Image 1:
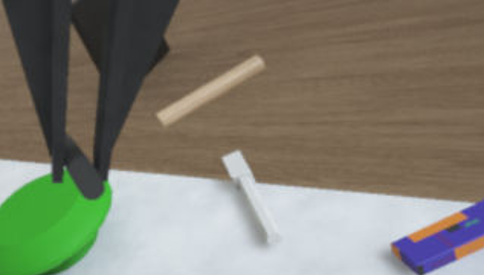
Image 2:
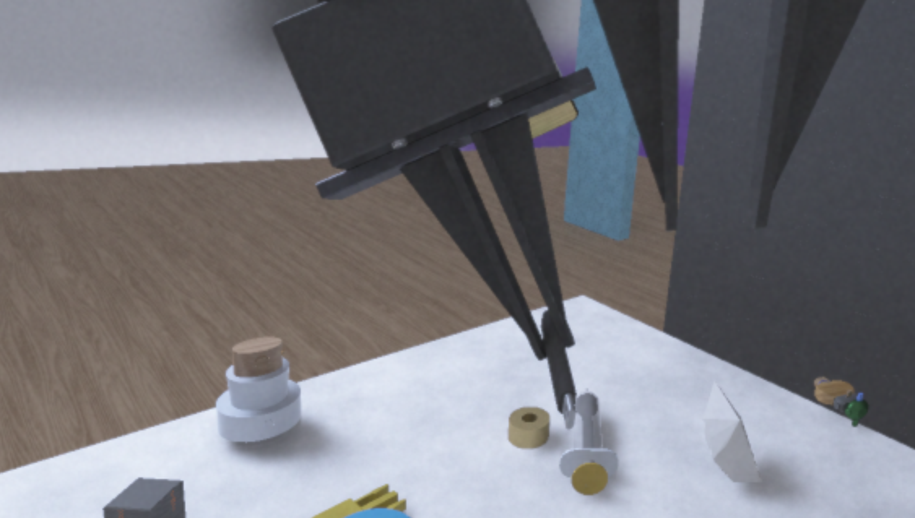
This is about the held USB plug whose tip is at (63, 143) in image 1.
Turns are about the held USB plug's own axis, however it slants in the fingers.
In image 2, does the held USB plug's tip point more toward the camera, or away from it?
Toward
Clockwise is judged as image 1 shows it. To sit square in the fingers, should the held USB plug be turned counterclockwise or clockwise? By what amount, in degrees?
Clockwise, 30.5°
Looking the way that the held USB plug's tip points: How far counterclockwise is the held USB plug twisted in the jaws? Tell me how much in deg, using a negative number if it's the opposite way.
30.5
